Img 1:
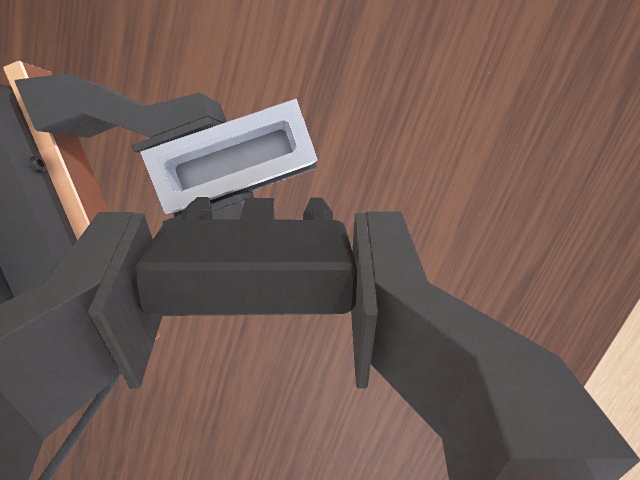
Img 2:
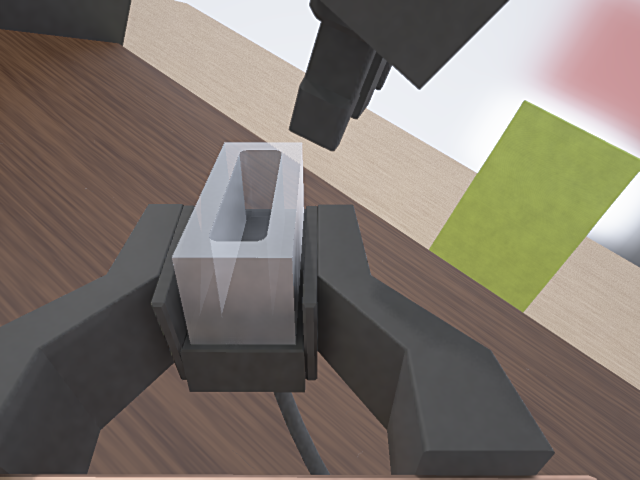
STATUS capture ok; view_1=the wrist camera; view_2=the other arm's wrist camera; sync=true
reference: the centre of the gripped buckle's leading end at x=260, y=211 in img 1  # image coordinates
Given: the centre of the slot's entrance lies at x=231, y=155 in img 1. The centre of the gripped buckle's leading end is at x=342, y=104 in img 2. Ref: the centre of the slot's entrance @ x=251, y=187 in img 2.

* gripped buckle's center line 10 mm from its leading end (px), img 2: x=362, y=50
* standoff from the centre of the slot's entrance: 15.1 mm
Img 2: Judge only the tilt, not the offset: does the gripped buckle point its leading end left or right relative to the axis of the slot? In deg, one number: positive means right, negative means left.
-17
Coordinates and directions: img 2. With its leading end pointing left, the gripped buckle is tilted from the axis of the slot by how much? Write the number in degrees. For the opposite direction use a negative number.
17
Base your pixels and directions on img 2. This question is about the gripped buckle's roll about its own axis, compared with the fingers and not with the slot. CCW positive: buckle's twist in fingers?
-2°
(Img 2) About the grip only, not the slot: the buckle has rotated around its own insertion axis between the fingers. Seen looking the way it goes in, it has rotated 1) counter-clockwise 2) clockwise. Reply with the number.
2
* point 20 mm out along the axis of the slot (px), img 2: x=241, y=79
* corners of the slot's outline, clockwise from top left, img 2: x=240, y=149, x=282, y=150, x=265, y=241, x=206, y=241
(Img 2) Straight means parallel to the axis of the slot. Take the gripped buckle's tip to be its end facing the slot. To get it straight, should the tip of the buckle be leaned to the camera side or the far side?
Lean it 11° to the camera side.
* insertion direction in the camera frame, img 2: [0.00, 0.83, 0.55]
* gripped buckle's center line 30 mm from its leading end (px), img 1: x=251, y=268
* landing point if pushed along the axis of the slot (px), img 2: x=340, y=182
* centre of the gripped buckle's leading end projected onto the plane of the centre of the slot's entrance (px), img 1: x=260, y=210
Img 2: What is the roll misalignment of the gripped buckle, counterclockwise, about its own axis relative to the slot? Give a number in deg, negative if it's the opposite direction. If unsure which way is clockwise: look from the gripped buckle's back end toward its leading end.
-19
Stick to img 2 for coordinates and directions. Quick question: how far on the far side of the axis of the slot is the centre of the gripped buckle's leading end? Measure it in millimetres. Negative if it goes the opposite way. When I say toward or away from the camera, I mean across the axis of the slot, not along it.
1.5
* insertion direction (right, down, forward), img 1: [-0.12, -0.09, 0.99]
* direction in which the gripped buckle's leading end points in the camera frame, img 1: [-0.06, -0.42, 0.91]
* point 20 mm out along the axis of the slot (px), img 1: x=225, y=148
